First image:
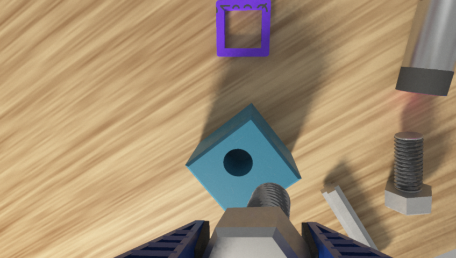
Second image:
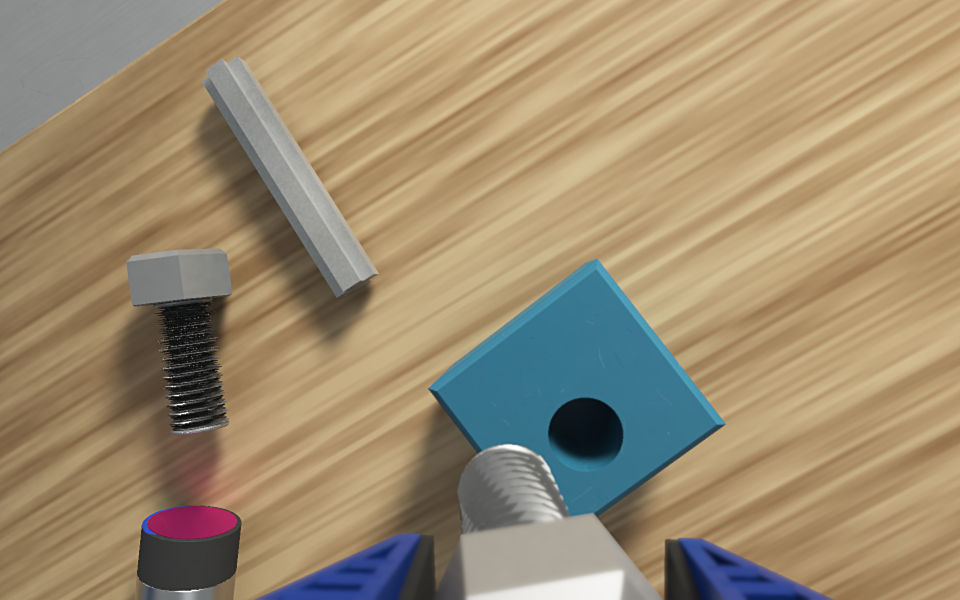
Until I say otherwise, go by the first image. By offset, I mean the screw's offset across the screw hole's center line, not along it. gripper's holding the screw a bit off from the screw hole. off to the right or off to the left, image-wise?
to the right
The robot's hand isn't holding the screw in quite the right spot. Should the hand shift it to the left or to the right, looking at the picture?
It should shift it to the left.
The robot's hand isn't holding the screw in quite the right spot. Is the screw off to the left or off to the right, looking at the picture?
It's off to the right.
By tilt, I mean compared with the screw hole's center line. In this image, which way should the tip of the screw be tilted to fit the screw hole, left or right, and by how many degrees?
Left, 9 degrees
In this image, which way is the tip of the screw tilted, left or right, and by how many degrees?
Right, 9 degrees
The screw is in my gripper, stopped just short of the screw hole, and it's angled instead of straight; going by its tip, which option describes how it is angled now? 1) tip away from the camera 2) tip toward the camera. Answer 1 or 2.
1
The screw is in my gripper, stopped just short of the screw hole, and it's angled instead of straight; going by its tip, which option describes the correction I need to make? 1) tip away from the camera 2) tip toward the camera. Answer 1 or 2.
2
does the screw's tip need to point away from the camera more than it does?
no
